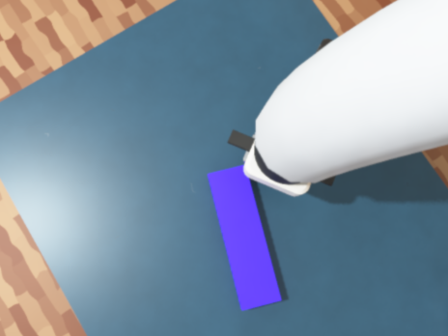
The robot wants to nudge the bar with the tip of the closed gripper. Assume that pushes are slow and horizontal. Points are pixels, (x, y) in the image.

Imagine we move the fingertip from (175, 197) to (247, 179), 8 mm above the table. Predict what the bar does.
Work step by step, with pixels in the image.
In the image, it goes mostly right.
The center of mass is at (243, 235).
The push's line passes above the center of mass.
Pushing right, above the center of mass, turns it clockwise.
Answer: It slides, and turns clockwise by about 35° (seen from above).
